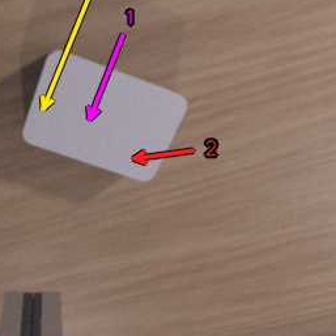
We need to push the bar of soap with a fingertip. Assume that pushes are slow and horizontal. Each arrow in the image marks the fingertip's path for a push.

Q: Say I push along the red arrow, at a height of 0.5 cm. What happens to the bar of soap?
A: It slides, and turns clockwise by about 15° (seen from above).

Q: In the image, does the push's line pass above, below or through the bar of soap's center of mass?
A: Below it

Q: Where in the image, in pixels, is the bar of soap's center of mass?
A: [100, 115]

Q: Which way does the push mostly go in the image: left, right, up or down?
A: left

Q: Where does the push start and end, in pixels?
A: From [192, 150] to [133, 158]
